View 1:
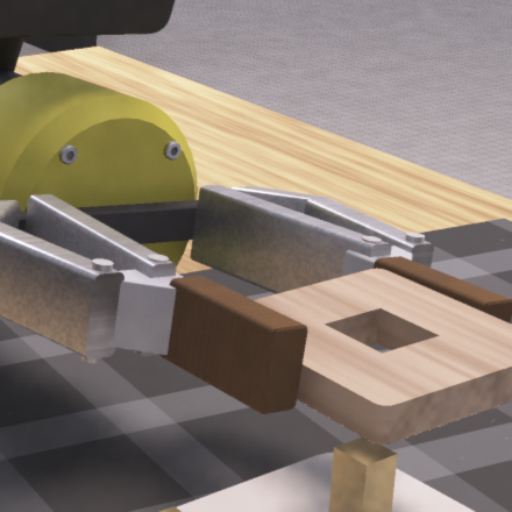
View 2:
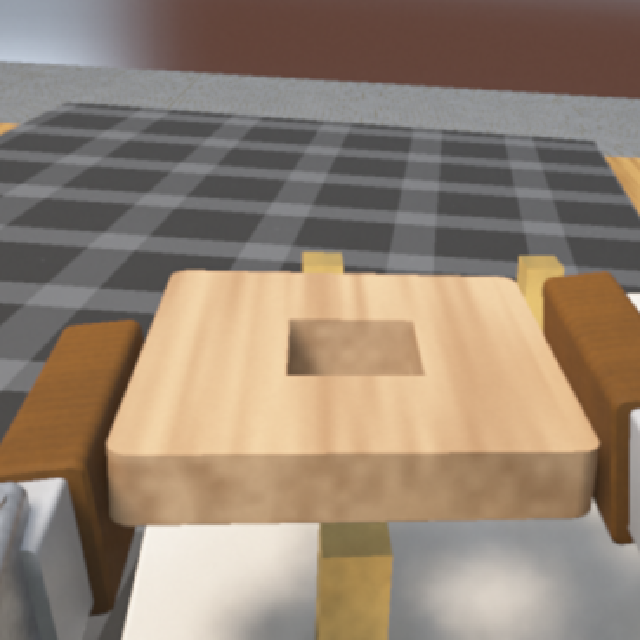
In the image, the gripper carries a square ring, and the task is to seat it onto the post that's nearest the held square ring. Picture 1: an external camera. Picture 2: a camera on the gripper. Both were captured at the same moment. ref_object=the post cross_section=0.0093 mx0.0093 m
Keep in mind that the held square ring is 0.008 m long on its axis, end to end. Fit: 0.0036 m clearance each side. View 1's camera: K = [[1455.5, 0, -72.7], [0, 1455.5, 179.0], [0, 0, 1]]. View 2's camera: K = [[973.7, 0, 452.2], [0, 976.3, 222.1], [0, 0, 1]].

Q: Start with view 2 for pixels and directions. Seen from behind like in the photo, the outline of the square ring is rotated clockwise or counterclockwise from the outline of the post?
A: clockwise
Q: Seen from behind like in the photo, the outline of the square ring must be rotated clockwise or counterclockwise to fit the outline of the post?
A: counterclockwise
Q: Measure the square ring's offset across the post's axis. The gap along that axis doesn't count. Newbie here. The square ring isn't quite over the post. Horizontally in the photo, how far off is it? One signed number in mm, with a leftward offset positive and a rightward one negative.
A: +1.4 mm
